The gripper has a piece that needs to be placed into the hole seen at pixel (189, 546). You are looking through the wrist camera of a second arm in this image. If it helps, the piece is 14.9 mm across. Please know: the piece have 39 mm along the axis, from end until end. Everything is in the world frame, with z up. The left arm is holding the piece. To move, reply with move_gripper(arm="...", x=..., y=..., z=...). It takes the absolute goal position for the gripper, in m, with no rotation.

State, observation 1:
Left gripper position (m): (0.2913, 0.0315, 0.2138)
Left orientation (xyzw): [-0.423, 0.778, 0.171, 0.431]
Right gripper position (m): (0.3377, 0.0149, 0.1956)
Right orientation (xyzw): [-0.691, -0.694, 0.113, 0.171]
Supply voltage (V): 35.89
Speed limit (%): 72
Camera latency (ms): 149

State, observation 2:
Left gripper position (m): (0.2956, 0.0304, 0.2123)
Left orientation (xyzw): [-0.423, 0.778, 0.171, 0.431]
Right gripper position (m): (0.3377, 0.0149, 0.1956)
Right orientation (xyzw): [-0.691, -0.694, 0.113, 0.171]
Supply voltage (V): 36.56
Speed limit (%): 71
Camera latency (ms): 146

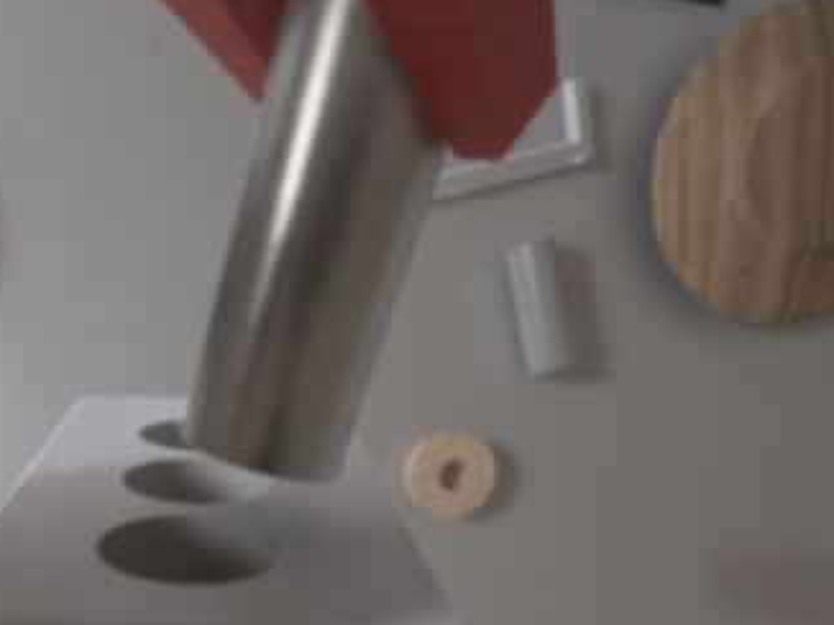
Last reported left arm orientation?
[-0.423, 0.778, 0.171, 0.431]
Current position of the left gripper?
(0.2956, 0.0304, 0.2123)
